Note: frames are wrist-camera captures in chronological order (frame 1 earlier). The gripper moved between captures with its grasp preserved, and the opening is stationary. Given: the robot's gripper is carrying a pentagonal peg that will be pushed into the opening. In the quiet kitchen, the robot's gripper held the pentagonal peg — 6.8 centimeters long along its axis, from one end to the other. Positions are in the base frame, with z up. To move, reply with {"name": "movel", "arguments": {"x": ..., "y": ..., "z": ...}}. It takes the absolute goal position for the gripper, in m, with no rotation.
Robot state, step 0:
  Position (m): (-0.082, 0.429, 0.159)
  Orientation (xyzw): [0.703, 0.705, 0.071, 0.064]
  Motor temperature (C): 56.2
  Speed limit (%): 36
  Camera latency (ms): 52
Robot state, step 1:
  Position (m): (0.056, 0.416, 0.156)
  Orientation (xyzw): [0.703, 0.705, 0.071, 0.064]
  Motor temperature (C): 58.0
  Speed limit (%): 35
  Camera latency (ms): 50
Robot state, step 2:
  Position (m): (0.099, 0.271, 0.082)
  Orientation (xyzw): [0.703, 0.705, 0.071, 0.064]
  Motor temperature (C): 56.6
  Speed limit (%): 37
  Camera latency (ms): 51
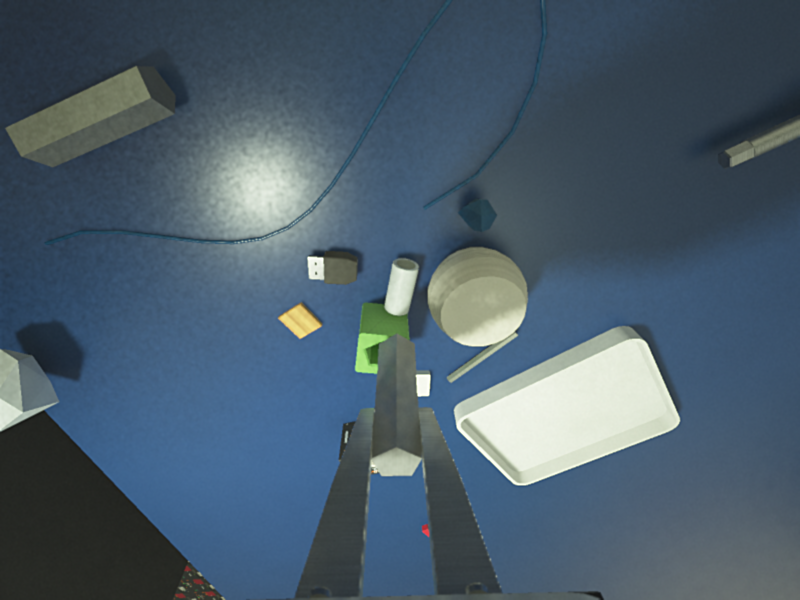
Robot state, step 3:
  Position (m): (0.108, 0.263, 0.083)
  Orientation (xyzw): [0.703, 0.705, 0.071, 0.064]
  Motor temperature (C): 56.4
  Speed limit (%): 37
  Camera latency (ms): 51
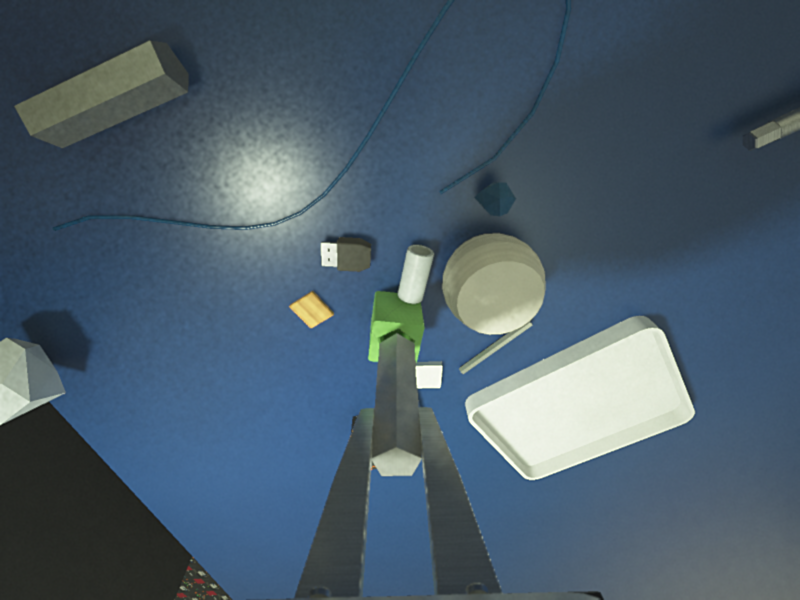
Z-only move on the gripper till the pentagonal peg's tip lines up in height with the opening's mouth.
{"name": "movel", "arguments": {"x": 0.108, "y": 0.263, "z": 0.075}}

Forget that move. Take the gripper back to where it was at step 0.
{"name": "movel", "arguments": {"x": -0.082, "y": 0.429, "z": 0.159}}
